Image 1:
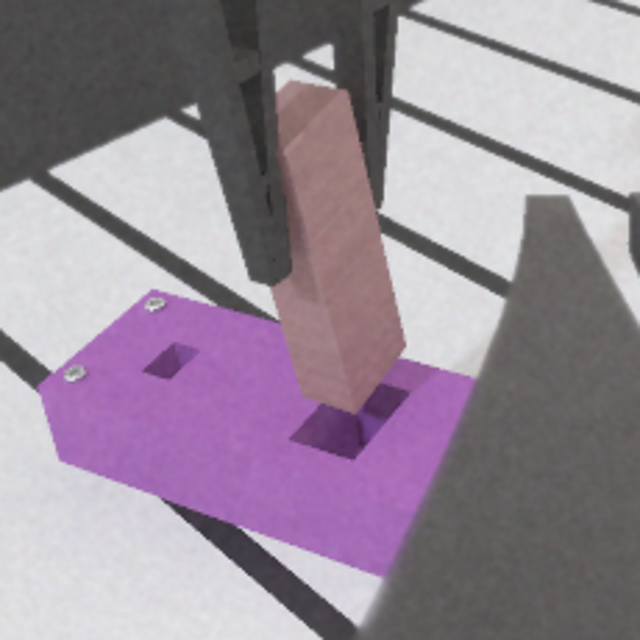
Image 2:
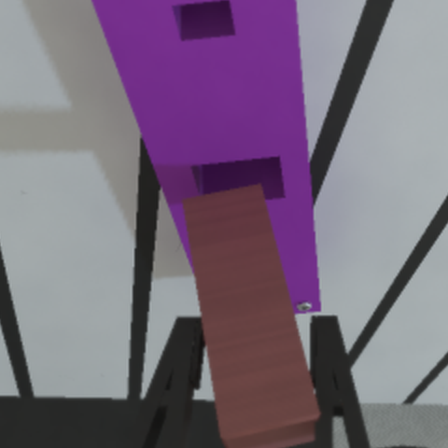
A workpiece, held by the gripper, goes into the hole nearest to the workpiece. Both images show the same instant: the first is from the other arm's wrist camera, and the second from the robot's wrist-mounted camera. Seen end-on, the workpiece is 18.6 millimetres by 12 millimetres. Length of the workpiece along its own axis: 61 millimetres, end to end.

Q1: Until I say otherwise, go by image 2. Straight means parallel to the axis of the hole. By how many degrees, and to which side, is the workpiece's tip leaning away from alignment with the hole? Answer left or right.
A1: 7 degrees, left
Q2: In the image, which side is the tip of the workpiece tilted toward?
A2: Left
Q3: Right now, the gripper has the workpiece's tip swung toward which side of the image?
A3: Left
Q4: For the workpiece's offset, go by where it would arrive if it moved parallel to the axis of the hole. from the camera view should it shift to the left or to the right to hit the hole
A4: to the right
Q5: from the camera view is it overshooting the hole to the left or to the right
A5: to the left
